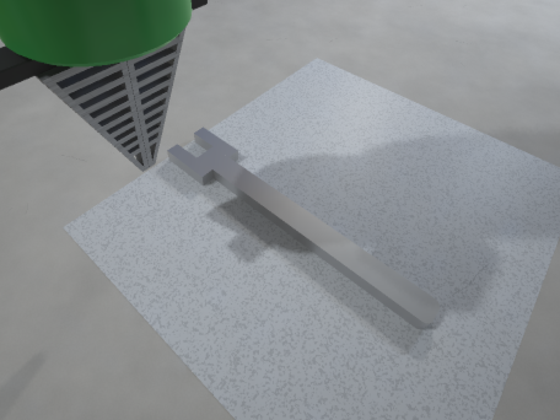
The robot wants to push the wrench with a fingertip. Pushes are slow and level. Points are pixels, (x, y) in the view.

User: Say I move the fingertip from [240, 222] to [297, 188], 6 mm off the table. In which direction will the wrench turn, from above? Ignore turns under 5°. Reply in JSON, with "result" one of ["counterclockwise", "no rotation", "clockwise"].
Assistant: {"result": "clockwise"}
